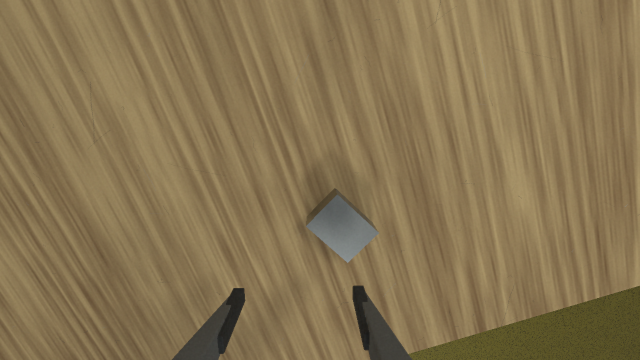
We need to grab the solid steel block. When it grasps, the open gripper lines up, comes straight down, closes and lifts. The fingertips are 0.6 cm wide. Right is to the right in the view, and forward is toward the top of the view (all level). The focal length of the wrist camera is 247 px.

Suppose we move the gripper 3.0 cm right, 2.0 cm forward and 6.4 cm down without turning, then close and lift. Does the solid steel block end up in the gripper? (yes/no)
yes

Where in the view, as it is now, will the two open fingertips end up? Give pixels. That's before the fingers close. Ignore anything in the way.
[302, 219] and [378, 218]

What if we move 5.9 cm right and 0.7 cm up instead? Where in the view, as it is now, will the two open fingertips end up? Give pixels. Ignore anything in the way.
[350, 301] and [461, 298]

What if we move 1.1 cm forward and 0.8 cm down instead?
[247, 269] and [350, 267]

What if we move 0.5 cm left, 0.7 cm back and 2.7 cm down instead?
[250, 277] and [339, 275]

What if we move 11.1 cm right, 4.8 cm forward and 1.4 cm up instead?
[463, 221] and [588, 219]
